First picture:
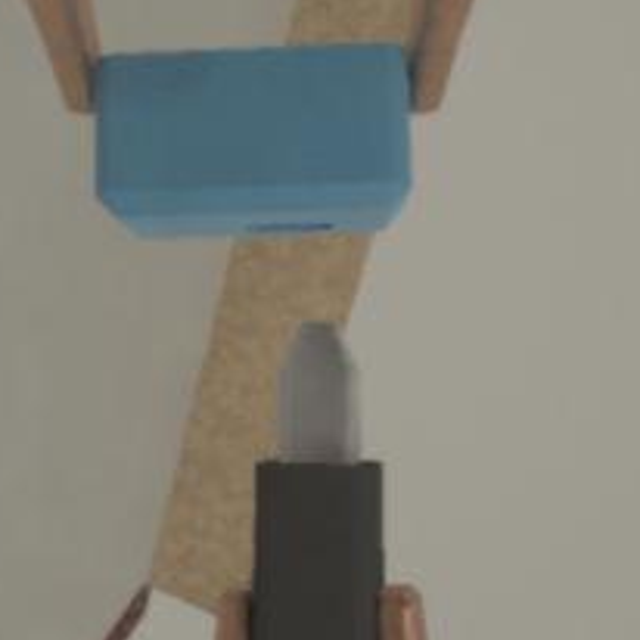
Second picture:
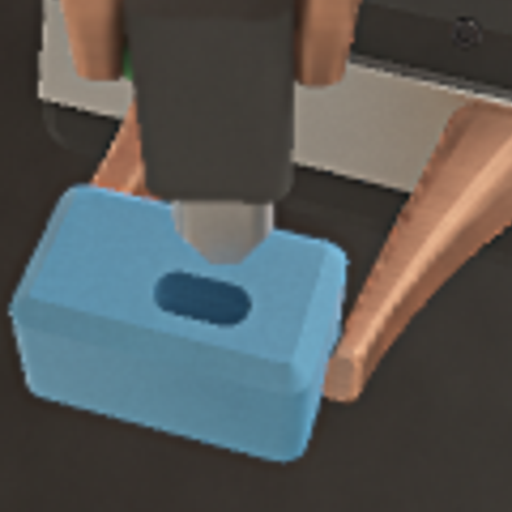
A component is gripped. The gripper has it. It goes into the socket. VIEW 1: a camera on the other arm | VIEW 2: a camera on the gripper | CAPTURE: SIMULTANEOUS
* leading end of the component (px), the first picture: [318, 322]
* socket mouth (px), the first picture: [288, 227]
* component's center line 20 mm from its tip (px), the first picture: [319, 497]
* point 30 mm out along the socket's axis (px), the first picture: [295, 488]
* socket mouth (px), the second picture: [201, 298]
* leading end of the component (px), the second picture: [224, 257]
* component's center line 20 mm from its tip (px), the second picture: [218, 129]
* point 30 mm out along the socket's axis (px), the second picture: [196, 119]
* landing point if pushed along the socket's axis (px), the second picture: [225, 317]
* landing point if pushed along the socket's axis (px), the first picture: [315, 229]

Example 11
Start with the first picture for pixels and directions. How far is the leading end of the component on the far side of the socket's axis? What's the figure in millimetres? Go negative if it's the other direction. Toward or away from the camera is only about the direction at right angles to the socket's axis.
1.5

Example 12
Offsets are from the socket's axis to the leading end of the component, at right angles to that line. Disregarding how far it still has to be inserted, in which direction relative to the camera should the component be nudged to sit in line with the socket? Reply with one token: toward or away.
toward

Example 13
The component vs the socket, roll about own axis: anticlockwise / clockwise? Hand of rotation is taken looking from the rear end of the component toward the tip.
anticlockwise

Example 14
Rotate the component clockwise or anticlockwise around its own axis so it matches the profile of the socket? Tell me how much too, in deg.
13 deg clockwise

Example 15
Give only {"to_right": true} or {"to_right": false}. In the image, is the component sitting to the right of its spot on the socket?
{"to_right": true}

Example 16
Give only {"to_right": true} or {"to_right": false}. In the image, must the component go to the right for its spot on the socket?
{"to_right": false}

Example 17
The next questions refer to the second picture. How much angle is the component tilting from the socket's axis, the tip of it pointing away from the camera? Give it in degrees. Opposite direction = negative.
-1
